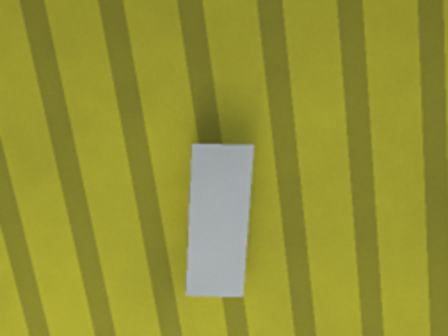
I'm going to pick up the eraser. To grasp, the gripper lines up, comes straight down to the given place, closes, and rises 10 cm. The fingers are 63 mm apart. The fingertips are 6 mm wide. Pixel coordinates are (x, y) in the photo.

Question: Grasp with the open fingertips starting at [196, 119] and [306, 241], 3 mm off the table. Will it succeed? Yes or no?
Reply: No
